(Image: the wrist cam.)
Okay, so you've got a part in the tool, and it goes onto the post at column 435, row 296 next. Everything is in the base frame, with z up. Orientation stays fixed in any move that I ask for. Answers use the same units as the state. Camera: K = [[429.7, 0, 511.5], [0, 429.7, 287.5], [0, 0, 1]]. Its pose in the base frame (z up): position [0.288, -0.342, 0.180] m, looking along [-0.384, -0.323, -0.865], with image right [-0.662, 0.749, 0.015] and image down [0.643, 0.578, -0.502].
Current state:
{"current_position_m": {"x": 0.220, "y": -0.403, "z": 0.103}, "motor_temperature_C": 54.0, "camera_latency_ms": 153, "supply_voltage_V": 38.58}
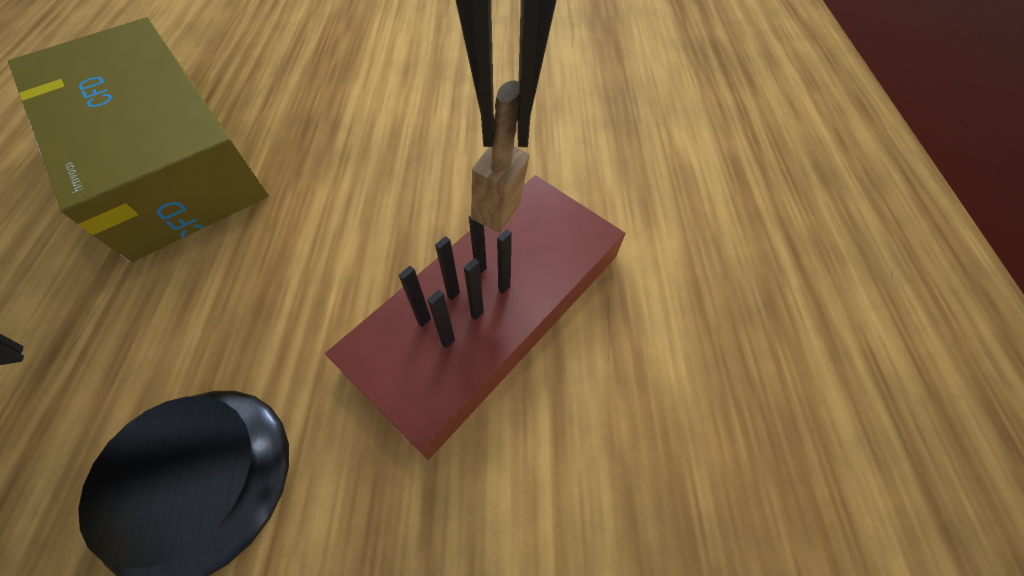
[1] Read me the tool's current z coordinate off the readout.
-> 0.103 m
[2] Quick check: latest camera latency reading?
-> 153 ms
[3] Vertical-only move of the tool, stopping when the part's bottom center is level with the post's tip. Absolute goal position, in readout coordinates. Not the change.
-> {"x": 0.220, "y": -0.403, "z": 0.088}
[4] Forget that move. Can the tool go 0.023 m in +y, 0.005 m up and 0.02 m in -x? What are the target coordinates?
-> {"x": 0.200, "y": -0.380, "z": 0.108}
